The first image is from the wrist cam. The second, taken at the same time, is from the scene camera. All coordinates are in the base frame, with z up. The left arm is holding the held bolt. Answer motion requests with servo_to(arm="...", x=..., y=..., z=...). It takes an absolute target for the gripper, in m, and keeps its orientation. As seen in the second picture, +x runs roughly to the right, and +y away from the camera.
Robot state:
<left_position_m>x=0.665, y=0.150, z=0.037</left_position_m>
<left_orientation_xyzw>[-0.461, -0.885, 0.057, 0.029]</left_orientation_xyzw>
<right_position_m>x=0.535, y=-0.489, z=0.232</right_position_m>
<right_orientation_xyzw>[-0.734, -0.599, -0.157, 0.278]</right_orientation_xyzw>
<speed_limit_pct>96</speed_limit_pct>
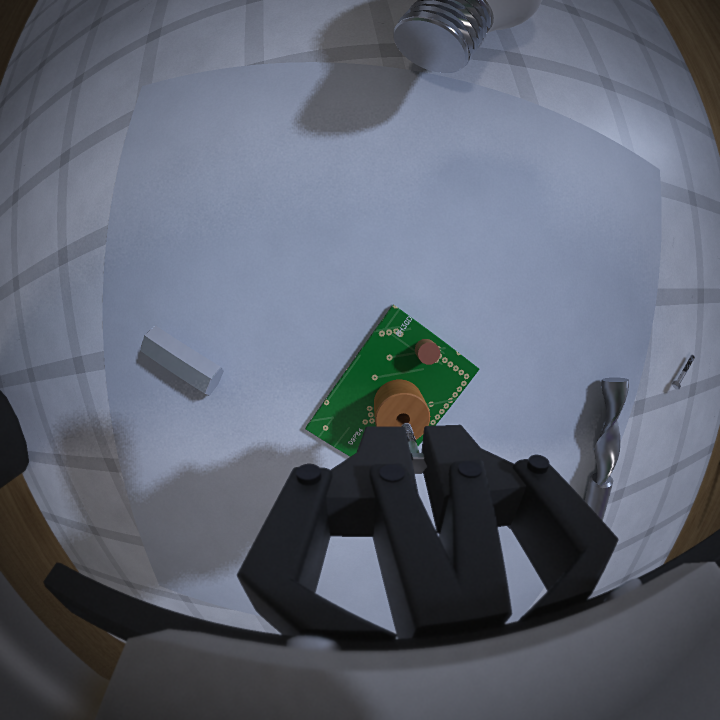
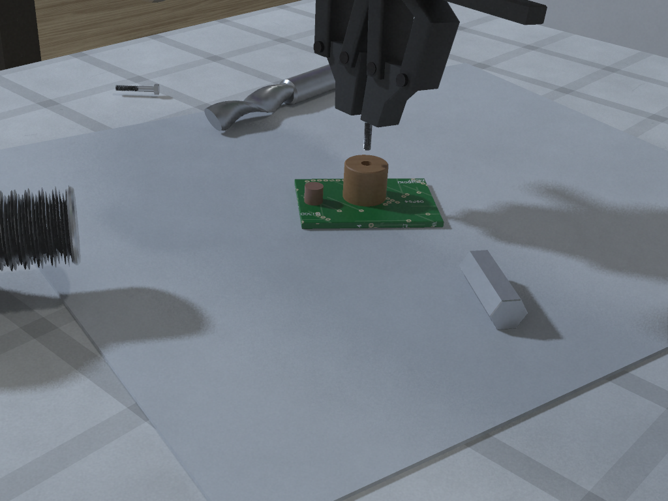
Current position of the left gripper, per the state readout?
x=0.665, y=0.150, z=0.037

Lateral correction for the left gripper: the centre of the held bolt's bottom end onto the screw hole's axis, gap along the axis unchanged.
servo_to(arm="left", x=0.665, y=0.150, z=0.037)

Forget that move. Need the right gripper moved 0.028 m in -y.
servo_to(arm="right", x=0.535, y=-0.517, z=0.232)
